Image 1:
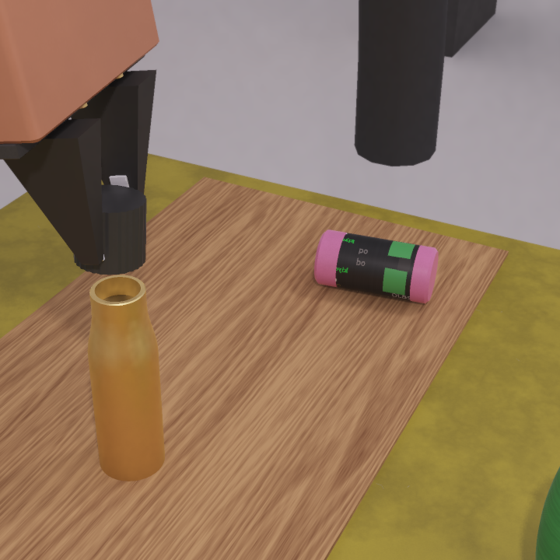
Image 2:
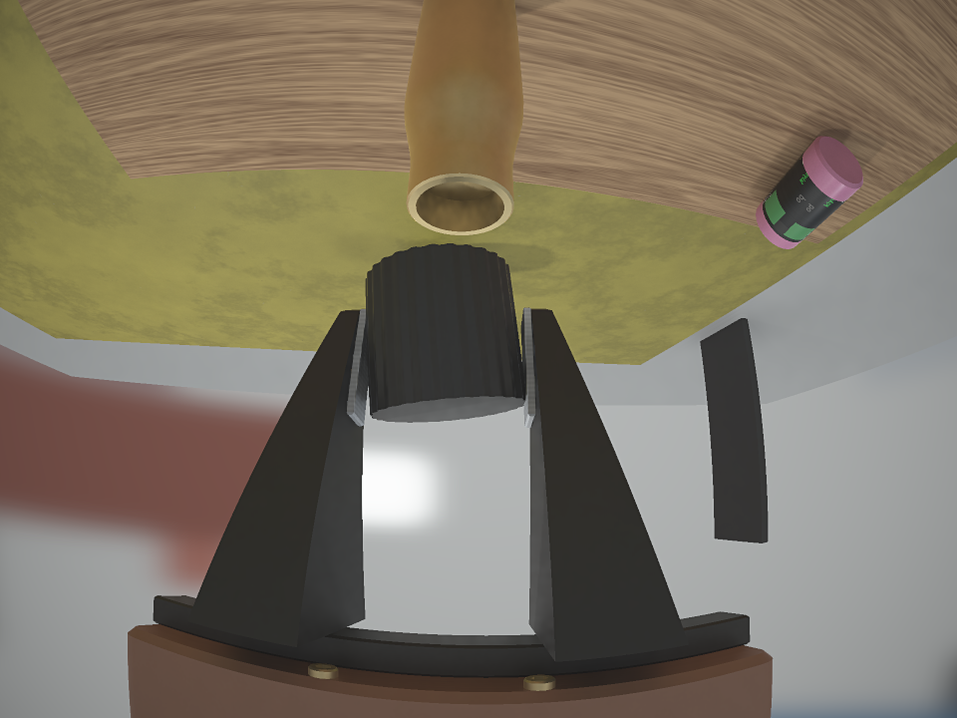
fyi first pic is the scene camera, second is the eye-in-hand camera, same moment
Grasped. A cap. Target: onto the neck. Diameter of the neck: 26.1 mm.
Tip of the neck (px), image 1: (117, 289)
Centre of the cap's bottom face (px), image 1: (109, 258)
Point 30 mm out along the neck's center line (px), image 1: (112, 233)
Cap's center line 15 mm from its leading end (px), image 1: (109, 228)
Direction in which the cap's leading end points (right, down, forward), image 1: [-0.07, 0.89, 0.45]
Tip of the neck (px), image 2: (460, 208)
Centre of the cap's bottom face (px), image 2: (437, 278)
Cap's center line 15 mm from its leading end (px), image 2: (442, 343)
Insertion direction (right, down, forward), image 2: [0.00, -0.96, 0.29]
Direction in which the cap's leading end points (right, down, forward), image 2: [-0.11, -0.96, 0.26]
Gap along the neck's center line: 19.1 mm
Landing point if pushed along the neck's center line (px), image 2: (441, 208)
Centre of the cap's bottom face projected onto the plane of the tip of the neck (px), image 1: (113, 294)

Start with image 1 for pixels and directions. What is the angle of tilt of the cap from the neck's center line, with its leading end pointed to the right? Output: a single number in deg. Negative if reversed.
-4.3

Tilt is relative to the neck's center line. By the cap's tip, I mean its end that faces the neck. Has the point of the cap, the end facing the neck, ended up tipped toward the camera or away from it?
Toward the camera

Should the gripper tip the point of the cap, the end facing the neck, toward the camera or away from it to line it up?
Away from it

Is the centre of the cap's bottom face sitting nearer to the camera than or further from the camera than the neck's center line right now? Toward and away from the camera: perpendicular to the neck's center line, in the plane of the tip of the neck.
Nearer

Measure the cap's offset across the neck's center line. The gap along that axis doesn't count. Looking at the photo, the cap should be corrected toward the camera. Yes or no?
No

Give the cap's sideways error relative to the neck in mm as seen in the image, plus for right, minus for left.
-2.3 mm

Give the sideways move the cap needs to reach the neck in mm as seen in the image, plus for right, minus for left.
+2.3 mm

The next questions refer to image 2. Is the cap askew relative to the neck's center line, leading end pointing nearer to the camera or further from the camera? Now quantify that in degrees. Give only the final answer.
1.0° nearer
